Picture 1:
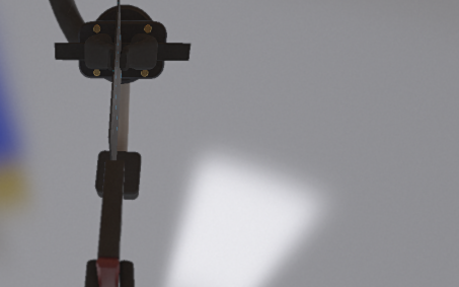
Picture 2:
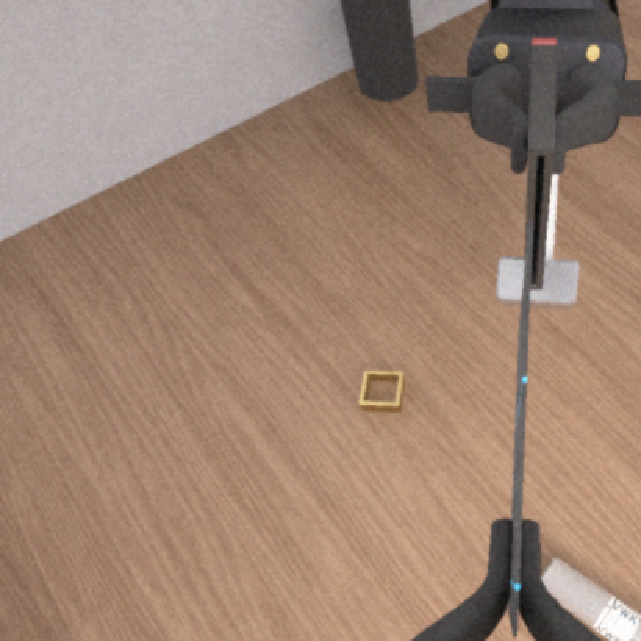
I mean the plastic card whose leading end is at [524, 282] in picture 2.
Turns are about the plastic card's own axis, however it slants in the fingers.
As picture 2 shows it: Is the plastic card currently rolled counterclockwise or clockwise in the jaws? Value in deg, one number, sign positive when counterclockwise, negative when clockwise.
-2
